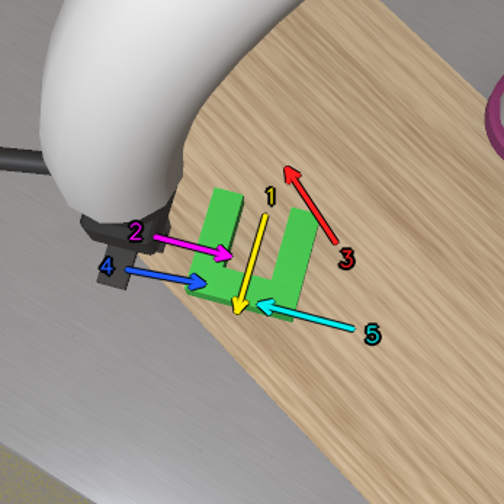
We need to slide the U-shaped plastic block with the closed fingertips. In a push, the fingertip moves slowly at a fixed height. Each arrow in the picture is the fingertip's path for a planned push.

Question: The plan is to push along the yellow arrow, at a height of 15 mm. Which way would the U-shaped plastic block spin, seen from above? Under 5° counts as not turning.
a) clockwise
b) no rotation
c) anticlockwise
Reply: b
